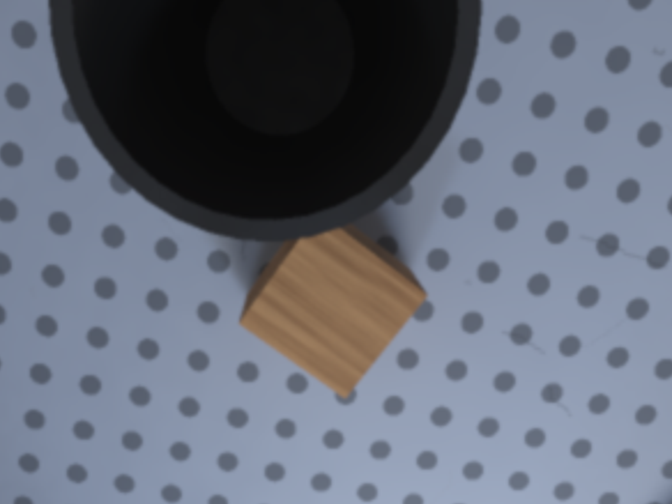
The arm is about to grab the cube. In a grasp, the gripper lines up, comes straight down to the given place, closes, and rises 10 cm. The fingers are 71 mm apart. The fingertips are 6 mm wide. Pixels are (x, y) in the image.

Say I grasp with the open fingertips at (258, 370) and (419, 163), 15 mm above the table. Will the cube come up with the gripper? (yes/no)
yes
